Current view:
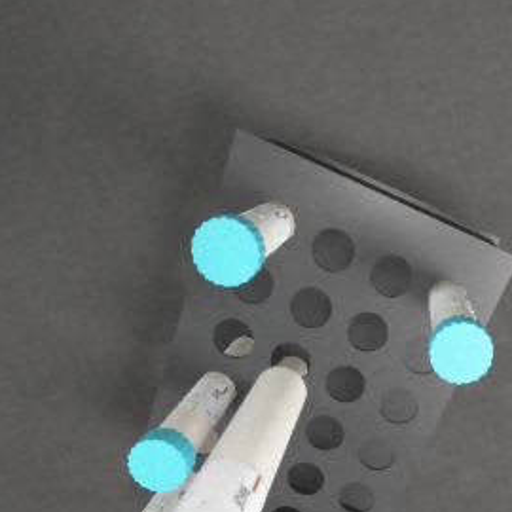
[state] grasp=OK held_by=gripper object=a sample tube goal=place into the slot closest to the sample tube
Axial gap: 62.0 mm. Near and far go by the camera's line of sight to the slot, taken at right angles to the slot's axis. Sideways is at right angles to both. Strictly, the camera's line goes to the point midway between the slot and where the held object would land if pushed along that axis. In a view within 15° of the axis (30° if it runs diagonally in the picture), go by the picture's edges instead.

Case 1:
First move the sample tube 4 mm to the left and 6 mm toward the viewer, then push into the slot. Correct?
Yes. It's already straight, so go ahead.
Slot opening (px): (311, 308)
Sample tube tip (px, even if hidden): (281, 389)
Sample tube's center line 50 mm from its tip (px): (236, 477)
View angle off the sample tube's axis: 23°
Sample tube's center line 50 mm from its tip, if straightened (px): (236, 477)
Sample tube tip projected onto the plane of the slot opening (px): (312, 328)
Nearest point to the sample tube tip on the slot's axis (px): (279, 363)
